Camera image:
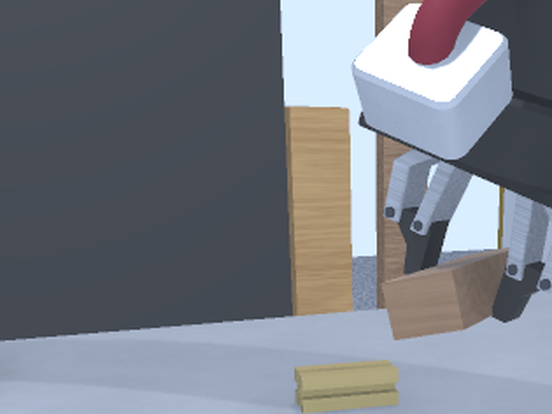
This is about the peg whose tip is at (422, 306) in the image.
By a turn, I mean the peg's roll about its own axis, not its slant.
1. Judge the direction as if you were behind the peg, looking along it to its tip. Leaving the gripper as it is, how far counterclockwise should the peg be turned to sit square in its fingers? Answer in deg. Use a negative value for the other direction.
32
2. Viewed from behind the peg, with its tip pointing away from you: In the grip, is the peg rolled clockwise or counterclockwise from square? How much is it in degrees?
32 deg clockwise
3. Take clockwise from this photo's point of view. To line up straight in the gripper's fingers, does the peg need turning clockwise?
yes
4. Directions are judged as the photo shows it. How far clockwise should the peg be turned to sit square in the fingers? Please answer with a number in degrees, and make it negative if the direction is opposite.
32
